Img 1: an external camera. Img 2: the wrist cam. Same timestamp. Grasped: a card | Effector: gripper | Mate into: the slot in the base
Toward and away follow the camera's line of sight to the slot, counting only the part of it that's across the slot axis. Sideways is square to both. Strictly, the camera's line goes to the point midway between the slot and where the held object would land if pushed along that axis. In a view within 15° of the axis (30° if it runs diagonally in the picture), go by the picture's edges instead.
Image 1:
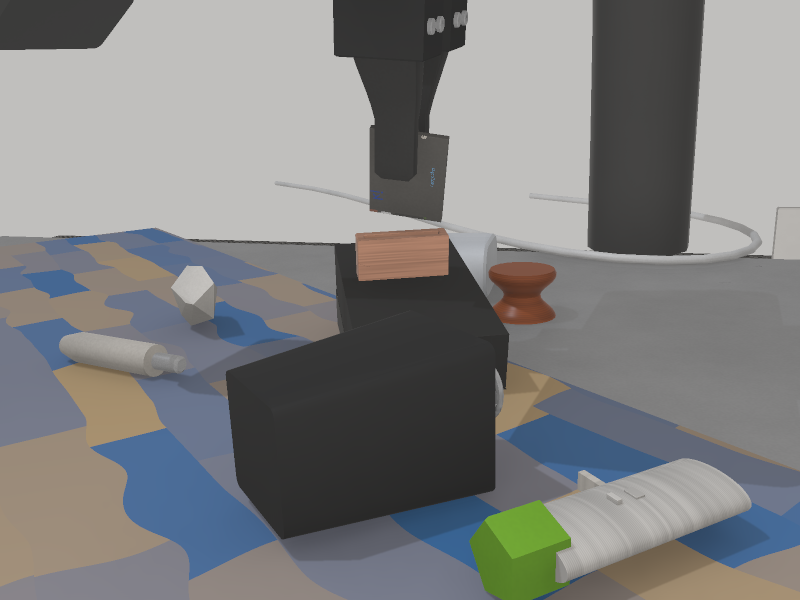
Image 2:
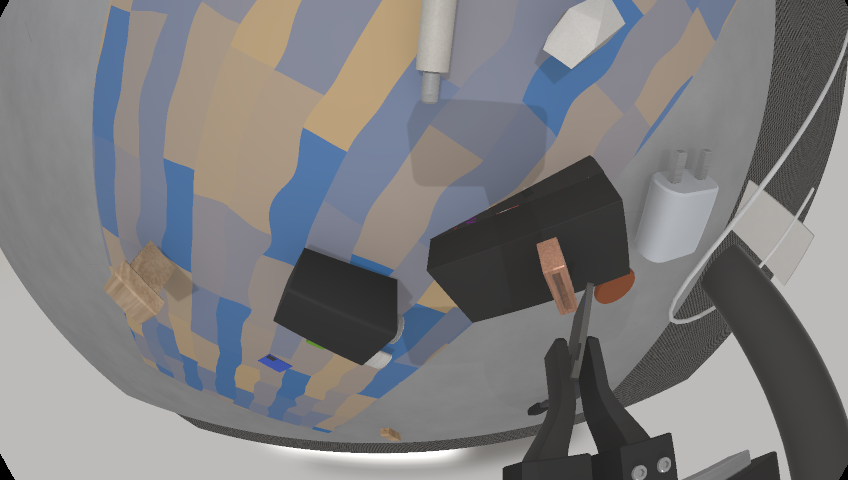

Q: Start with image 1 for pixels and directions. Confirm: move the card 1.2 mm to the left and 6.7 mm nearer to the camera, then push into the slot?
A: No. Swing the card's tail end 21 degrees further from the camera, pivoting on its leading end. Turn it 21 degrees anticlockwise, as seen from its tail end. Then make that move, and guide it straight in.
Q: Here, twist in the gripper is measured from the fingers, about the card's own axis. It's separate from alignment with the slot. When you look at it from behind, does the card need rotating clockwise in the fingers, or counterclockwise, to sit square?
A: clockwise
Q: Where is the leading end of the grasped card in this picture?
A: [405, 215]
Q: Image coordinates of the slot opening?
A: [401, 234]
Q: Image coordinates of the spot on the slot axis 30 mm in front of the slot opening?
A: [401, 142]
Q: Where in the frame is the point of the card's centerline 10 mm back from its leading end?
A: [406, 190]
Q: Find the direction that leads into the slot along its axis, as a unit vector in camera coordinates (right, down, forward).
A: [0.01, 0.90, 0.43]
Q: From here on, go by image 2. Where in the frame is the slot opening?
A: [563, 293]
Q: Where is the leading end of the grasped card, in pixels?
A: [583, 301]
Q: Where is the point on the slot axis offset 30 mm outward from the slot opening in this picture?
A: [578, 370]
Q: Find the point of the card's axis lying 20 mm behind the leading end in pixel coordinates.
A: [574, 353]
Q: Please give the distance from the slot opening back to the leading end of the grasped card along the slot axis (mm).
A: 4.2 mm
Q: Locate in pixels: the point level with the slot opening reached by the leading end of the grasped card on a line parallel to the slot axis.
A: [580, 291]
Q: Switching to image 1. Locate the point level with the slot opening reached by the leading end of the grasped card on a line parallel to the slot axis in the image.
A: [405, 227]
